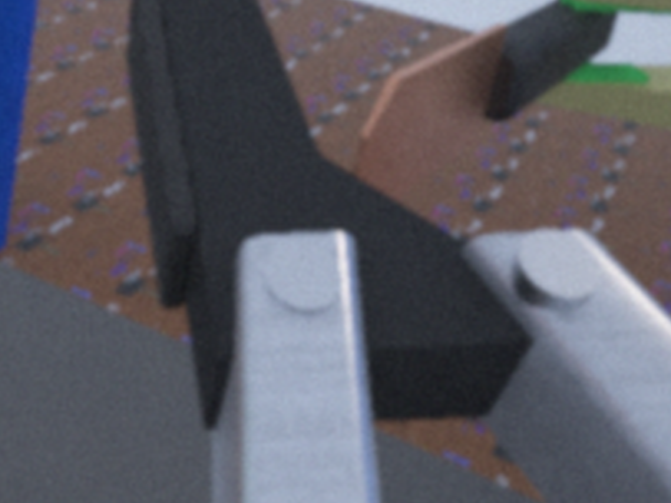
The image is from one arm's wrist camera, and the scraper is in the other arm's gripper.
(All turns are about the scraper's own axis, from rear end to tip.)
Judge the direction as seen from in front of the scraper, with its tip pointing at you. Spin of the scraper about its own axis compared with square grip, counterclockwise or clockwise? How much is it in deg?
counterclockwise, 9 degrees
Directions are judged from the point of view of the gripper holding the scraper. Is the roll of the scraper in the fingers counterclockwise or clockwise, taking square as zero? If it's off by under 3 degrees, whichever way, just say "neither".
clockwise
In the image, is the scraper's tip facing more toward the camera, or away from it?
toward
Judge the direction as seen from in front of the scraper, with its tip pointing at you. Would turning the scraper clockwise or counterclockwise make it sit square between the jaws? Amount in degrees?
clockwise, 9 degrees
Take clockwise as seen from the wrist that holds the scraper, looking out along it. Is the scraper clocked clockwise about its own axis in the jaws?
yes
